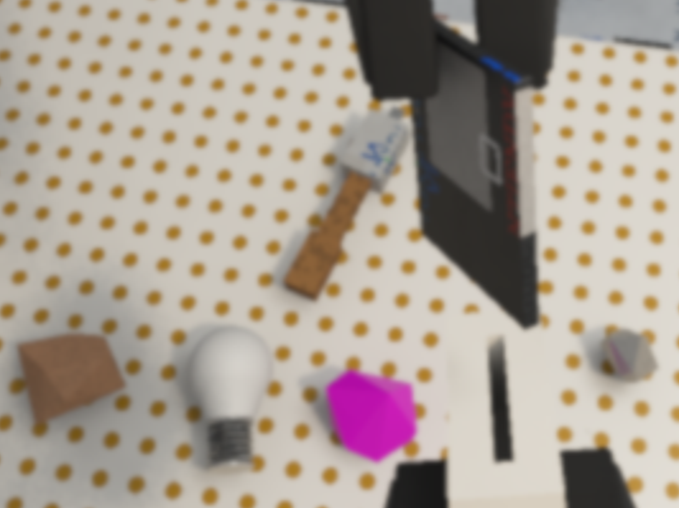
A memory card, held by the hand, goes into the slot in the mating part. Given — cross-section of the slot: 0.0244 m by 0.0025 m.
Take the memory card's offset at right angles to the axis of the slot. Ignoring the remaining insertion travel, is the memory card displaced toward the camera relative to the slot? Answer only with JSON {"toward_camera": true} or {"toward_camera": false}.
{"toward_camera": false}
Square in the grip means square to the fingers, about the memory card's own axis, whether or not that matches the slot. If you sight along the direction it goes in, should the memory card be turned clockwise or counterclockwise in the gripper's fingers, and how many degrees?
Clockwise, 30 degrees
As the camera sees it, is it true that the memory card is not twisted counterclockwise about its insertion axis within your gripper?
No
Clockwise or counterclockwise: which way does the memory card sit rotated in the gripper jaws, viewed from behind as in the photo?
Counterclockwise
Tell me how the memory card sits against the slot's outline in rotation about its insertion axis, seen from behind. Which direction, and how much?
Counterclockwise, 30 degrees
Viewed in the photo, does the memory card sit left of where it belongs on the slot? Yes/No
Yes
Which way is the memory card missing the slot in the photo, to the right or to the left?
It's missing it to the left.
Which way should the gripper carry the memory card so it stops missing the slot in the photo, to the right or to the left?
It should carry it to the right.
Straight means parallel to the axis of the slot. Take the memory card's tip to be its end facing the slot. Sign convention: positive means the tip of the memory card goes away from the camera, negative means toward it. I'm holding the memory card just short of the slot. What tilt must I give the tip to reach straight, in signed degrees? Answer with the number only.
-2
